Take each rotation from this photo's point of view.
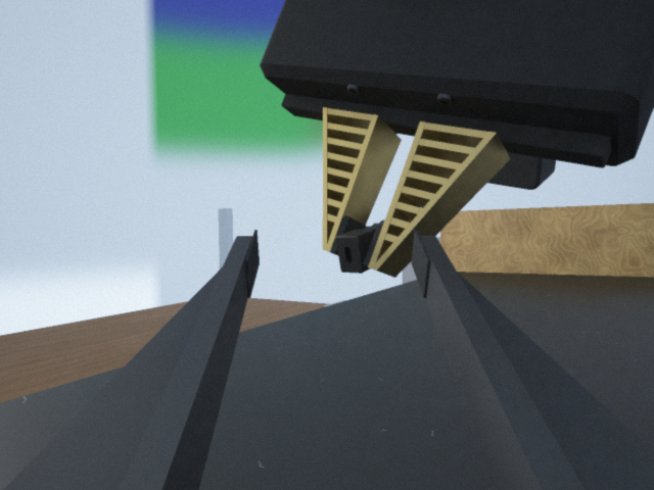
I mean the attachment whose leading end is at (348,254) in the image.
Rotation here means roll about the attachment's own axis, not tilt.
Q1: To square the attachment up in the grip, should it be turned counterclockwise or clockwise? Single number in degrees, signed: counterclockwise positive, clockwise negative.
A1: -17
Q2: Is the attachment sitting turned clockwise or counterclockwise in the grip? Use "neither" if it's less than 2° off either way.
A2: counterclockwise
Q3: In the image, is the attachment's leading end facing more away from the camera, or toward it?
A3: toward
